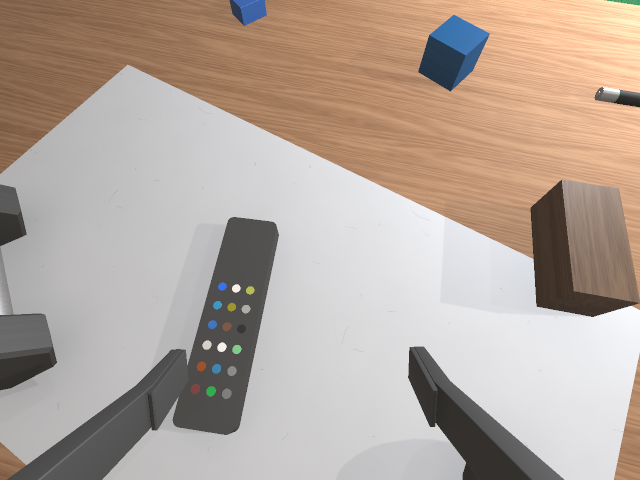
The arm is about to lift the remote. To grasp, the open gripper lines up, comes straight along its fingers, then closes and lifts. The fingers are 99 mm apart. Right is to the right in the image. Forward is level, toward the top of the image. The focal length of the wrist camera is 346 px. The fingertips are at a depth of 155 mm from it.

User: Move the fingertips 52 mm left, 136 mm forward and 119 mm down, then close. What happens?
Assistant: It's held firmly, and lifts cleanly.
